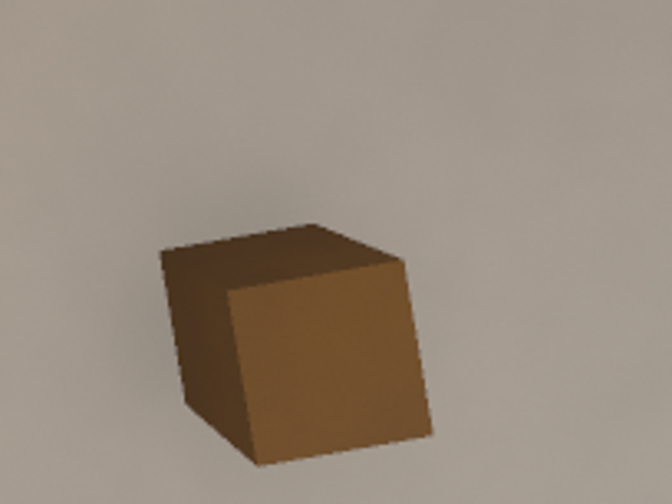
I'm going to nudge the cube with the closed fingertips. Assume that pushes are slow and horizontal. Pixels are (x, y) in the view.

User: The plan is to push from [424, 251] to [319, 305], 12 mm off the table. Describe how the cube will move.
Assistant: It slides along with almost no turn.
